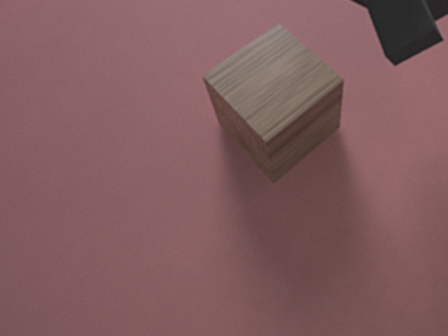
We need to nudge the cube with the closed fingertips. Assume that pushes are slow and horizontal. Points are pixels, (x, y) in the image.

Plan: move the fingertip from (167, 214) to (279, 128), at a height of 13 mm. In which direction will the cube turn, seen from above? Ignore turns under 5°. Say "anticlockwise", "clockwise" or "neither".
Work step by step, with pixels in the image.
In the image, it goes mostly right.
The center of mass is at (276, 103). Projected to the push's height, it's at (276, 108).
The push's line passes below the center of mass.
Pushing right, below the center of mass, turns it counterclockwise.
Answer: anticlockwise
